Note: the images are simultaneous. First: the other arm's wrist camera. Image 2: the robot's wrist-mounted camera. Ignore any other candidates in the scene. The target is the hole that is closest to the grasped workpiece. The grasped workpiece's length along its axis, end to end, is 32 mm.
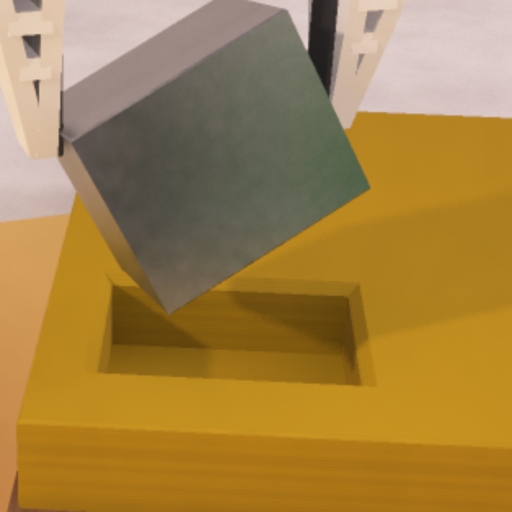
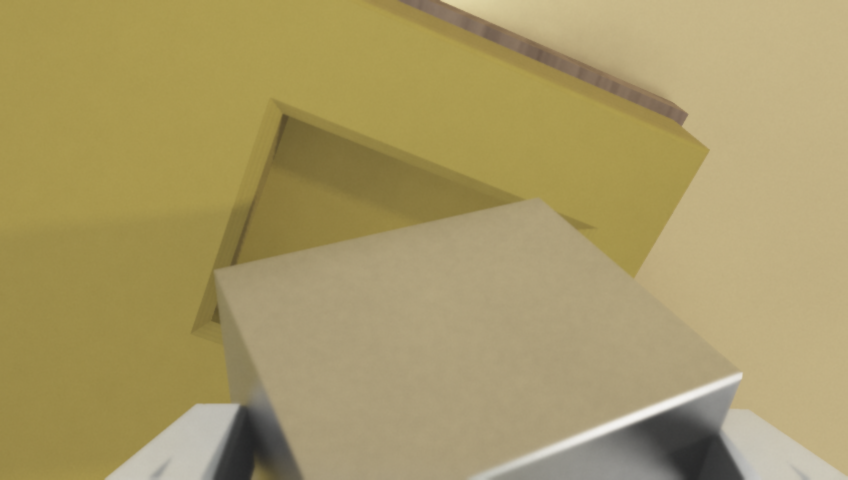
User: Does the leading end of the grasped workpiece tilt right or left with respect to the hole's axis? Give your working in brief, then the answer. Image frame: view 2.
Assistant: Leading end at (386, 329)
20 mm back along its center line: (470, 454)
If it were straight, that would be at (376, 440)
The difference has a component of 97.3 px right
At about 10.53 px/mm, that's 97.3 / 10.53 = 9.2 mm
Its back end leans asin(9.2 / 20) = 27° that way, so its leading end points left
So: left

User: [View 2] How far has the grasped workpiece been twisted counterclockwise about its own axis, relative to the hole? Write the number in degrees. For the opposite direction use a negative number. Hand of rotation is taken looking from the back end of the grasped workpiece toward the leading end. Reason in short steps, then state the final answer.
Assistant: Across its leading end, its midline runs from (226, 374) to (521, 291)
Matched to the hole, that would run from (233, 320) to (506, 335)
So it's rolled about 22° counterclockwise
So: 22

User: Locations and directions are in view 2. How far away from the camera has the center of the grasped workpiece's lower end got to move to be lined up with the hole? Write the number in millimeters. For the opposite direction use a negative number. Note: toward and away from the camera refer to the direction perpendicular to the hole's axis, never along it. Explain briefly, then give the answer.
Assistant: View 2: leading end at (386, 329), hole at (387, 282)
View 1: leading end at (240, 231), hole at (229, 324)
Let g be the gap along the axis, d the offset away from view 2's camera, and s the offset to the right in view 2
s ≈ 0.5 mm
In view 2 it looks 5.4 mm out along the axis: 0.46 g + 0.89 d = 5.4
In view 1 it looks 15.4 mm out along the axis: 0.88 g + 0.44 d - 0.15 s = 15.4
Solving: g = 19.6 mm, d = -4.1 mm
So: 4.1

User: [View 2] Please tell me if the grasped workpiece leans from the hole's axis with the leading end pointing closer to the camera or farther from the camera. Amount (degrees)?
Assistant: 9 degrees closer

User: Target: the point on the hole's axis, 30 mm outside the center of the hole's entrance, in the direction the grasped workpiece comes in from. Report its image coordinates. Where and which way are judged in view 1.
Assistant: (239, 162)

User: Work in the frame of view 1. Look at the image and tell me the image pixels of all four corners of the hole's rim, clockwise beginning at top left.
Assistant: (112, 275), (349, 286), (363, 379), (96, 366)

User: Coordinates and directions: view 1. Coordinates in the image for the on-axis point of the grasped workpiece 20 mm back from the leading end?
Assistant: (185, 127)

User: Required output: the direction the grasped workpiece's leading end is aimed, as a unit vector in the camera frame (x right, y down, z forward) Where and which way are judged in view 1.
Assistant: [0.46, 0.78, 0.42]

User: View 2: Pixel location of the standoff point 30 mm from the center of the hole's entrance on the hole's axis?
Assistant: (375, 411)

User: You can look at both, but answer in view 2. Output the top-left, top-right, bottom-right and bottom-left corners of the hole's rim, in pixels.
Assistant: (279, 117), (578, 235), (477, 421), (207, 327)

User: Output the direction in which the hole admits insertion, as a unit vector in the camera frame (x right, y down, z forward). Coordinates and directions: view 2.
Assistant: [0.00, -0.40, 0.92]

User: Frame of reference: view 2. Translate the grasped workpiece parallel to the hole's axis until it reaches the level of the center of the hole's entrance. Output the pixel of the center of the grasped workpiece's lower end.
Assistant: (393, 258)

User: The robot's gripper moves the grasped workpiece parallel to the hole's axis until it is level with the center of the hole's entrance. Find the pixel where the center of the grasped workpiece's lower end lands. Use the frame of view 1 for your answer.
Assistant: (233, 335)
